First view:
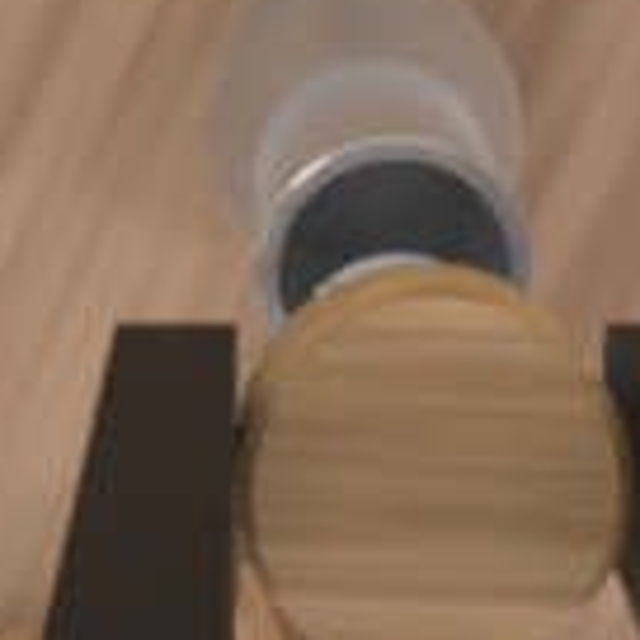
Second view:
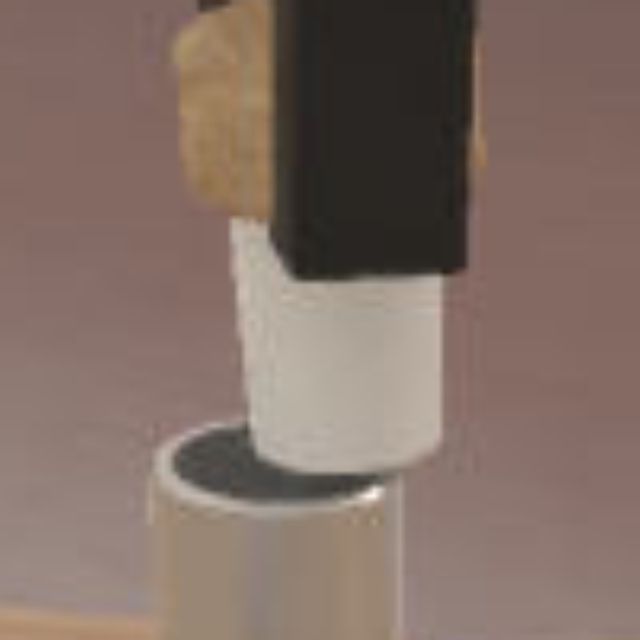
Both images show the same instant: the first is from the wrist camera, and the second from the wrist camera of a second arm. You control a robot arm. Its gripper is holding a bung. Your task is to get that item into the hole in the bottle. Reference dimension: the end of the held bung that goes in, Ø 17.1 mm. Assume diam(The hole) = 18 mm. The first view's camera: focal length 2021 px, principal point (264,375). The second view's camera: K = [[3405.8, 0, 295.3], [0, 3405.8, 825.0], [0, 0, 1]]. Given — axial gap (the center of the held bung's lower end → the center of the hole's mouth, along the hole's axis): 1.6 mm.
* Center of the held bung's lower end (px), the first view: (397,356)
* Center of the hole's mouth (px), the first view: (394,274)
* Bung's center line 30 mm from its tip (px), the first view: (429,473)
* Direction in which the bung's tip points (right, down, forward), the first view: [0.00, -0.25, 0.97]
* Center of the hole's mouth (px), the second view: (277,460)
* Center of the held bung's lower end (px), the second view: (347,436)
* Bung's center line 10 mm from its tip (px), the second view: (341,324)
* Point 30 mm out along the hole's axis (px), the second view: (276,109)
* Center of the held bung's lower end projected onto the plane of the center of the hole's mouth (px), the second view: (347,454)
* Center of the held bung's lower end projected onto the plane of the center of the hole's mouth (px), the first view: (396,350)
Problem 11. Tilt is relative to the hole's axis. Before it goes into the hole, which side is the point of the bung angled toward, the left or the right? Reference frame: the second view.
It's angled toward the right.
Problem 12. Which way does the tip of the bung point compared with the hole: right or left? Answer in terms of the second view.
Right
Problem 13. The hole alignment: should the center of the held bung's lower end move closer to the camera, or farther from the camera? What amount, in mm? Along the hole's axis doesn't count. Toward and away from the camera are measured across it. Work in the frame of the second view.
Closer, 1.5 mm
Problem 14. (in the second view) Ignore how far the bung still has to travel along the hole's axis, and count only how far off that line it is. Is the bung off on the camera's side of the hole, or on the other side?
the other side
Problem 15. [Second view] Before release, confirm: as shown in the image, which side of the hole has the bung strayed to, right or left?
Right
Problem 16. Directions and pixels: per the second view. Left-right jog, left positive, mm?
5.9 mm
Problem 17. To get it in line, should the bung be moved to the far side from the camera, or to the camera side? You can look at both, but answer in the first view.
To the camera side, 5.9 mm.
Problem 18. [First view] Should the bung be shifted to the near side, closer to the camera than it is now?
Yes
